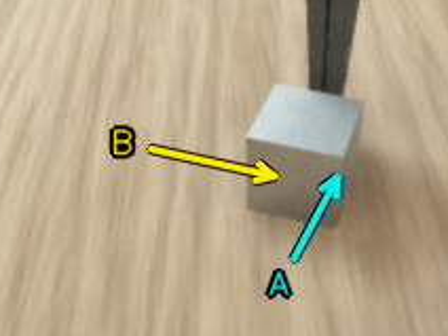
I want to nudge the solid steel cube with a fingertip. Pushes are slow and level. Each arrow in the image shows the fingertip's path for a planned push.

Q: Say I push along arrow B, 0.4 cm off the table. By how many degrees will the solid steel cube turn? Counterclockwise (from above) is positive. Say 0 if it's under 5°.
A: 0
